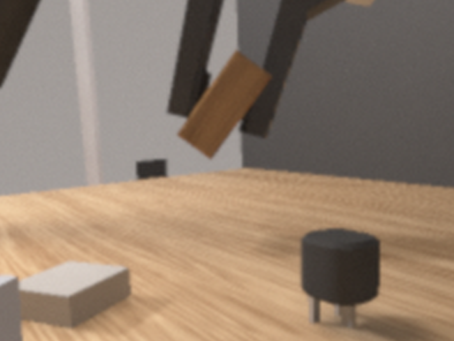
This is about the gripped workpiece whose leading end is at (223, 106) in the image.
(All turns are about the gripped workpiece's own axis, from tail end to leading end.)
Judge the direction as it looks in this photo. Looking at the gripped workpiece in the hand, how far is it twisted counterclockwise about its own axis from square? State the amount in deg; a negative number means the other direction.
-22
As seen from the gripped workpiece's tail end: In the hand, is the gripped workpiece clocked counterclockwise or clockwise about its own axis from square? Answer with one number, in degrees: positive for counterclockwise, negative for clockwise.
22
